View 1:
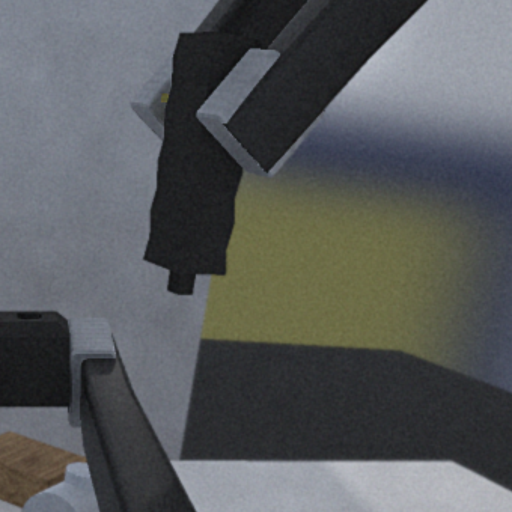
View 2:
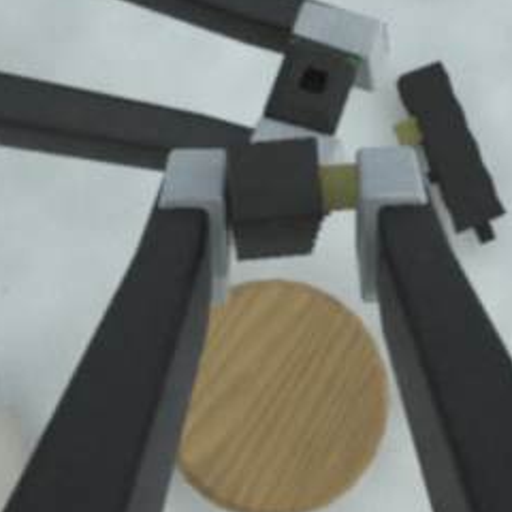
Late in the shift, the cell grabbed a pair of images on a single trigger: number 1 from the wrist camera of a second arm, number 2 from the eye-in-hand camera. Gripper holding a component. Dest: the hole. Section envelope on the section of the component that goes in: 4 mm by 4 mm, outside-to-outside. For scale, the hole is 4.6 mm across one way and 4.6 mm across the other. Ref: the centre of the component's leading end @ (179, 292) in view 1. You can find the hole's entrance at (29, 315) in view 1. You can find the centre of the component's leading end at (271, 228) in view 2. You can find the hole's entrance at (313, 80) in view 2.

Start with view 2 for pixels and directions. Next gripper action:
Swing the component's rear end 7 degrees away from the camera, pivoting on its tip. Turn it 25 degrees clockwise, as seen from its rear end. Shift the component 2.4 mm right and 29.0 mm away from the camera. Then push it straight in.

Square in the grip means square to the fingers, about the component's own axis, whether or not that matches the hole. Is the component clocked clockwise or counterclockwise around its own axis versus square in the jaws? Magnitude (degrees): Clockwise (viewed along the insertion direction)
counterclockwise, 4 degrees
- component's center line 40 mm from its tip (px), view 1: (212, 83)
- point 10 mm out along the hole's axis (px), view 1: (29, 264)
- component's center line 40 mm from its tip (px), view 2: (274, 188)
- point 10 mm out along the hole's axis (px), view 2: (317, 59)
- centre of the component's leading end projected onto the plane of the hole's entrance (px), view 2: (270, 234)
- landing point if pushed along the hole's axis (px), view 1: (179, 313)

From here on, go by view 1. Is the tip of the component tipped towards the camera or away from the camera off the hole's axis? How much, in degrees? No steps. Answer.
towards, 1 degree
